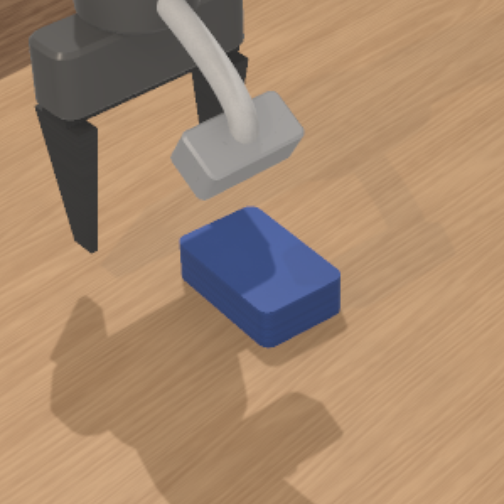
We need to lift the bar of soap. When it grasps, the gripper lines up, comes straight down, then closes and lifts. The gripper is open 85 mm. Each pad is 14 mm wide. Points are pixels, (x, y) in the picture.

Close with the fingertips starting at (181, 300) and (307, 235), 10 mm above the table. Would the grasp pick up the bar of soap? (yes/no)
yes
